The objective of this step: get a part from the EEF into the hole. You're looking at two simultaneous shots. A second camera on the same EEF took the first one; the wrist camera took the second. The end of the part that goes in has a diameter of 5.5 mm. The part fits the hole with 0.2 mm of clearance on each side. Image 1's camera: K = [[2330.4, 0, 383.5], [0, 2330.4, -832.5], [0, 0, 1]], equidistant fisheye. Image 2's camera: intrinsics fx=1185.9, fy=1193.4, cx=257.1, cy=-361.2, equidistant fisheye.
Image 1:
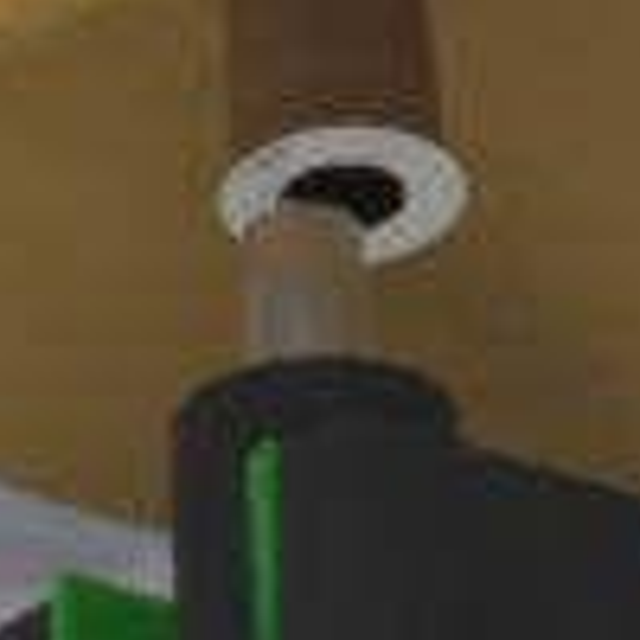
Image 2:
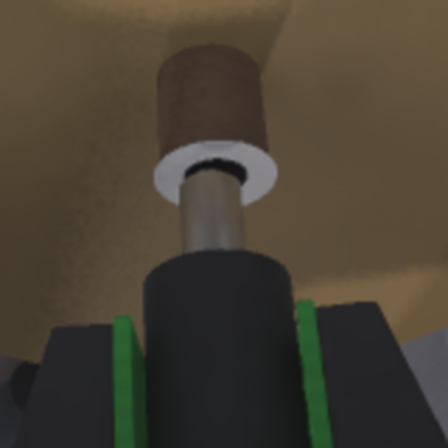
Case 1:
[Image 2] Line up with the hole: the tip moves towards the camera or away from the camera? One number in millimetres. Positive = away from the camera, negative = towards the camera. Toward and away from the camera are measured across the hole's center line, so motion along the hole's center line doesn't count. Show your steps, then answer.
Image 2: tip at [209, 182], hole at [215, 176]
Image 1: tip at [301, 224], hole at [343, 198]
Let g be the gap along the axis, d the offset away from image 2's camera, and s the offset to the right in image 2
s ≈ -0.6 mm
In image 2 it looks 0.5 mm out along the axis: 0.82 g + 0.58 d = 0.5
In image 1 it looks -2.0 mm across the axis (right is positive): 0.72 d + 0.69 s = -2.0
Solving: g = 2.2 mm, d = -2.2 mm
So: 2.2

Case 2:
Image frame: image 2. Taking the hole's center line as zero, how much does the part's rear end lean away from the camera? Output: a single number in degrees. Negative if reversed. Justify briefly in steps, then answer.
If it were straight, the part would be seen about 55° from end-on
It's seen about 55° from end-on
Its rear end leans 55 - 55 = 0°
So: 0
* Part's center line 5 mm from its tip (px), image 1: [307, 314]
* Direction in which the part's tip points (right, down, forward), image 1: [-0.07, -0.48, 0.87]
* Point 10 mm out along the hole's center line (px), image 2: [222, 268]
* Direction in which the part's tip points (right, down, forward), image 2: [-0.08, -0.48, 0.87]
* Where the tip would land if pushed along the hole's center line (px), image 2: [208, 163]
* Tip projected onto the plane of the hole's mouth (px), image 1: [298, 188]
